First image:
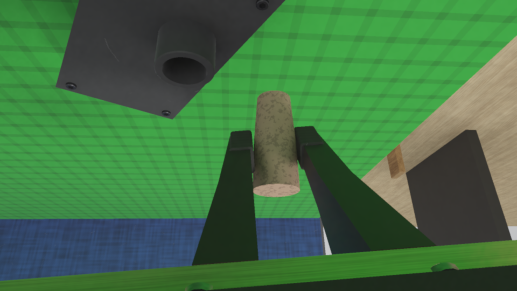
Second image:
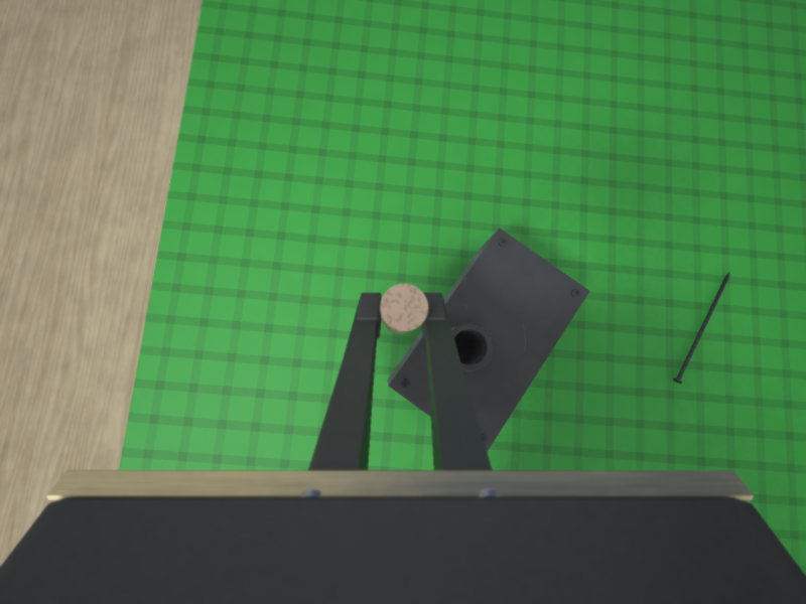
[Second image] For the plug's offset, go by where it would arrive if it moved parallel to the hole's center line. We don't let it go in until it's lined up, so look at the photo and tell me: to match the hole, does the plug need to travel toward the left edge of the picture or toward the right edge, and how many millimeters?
Toward the right edge, 31.2 mm
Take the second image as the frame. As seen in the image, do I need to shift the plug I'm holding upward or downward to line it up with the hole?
downward
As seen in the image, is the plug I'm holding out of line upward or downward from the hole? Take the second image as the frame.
upward
